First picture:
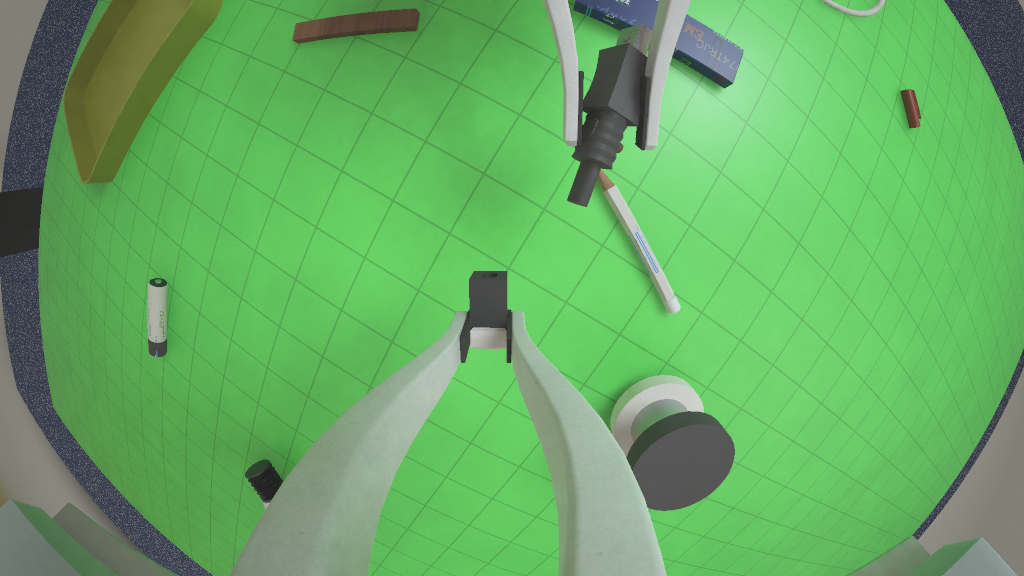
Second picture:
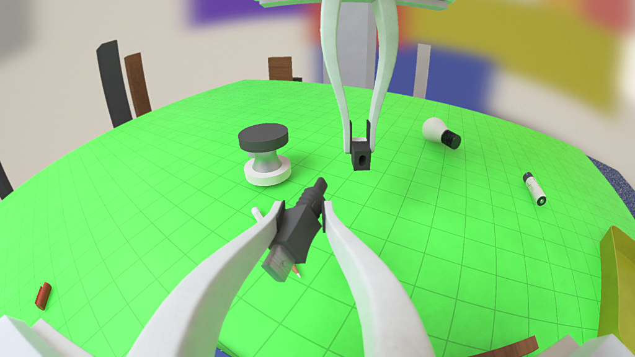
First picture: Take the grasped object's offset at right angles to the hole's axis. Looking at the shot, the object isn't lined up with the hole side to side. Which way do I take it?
Left

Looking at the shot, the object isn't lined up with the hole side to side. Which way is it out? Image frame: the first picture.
Right

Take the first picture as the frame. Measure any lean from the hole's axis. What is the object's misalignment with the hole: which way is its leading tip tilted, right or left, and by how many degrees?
Left, 20 degrees

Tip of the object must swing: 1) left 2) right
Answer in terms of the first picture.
2

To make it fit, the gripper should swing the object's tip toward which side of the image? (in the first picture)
Right

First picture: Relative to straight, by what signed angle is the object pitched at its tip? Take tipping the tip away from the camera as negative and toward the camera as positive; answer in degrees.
+2°

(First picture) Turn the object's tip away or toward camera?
away

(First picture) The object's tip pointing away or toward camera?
toward
